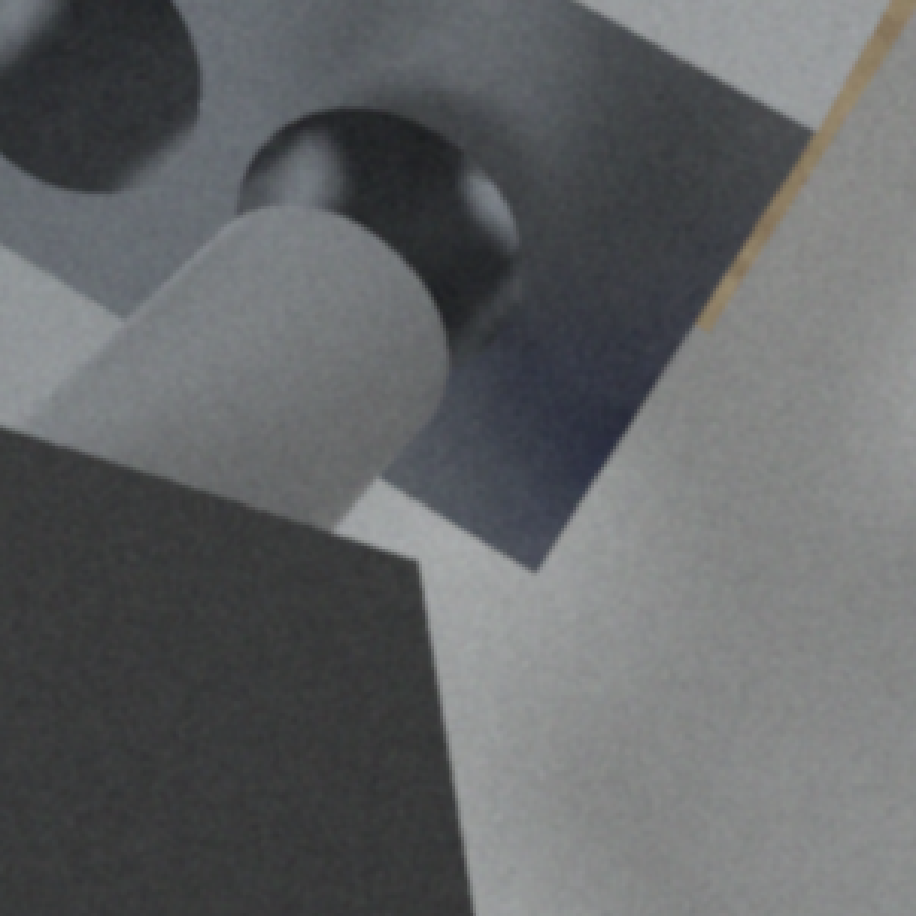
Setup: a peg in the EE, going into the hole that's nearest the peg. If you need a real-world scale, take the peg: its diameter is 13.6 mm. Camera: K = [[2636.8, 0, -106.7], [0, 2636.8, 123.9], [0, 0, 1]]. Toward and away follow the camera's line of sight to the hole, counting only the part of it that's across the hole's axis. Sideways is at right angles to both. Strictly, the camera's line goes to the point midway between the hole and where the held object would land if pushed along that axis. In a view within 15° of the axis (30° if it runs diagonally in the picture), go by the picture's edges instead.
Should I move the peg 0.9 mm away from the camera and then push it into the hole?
No. That move goes the wrong way. Tilt the peg's back end 3 deg right and 4 deg toward the camera, pivoting on its leading end. Move the peg 0.9 mm toward the camera. Then guide it straight in.

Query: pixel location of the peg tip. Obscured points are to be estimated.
x=319, y=329

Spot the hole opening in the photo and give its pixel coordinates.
x=374, y=244

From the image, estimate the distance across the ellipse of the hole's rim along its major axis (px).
305 px

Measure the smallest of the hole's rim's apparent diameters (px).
247 px

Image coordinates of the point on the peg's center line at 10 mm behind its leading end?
x=221, y=431

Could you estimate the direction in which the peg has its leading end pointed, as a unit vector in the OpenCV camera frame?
[0.57, -0.42, 0.70]

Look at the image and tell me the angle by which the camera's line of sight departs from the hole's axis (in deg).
35 deg

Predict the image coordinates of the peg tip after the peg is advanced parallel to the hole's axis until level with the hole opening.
x=373, y=261

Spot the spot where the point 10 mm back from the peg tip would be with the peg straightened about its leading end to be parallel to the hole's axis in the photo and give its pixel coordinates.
x=238, y=430
